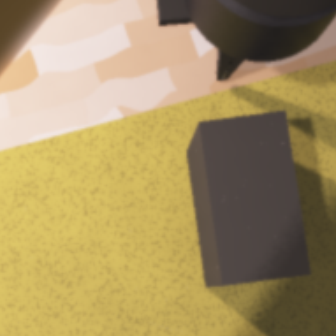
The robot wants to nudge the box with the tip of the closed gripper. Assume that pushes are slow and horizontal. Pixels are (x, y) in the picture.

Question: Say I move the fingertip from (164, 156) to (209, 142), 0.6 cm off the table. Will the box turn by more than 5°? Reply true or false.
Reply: true
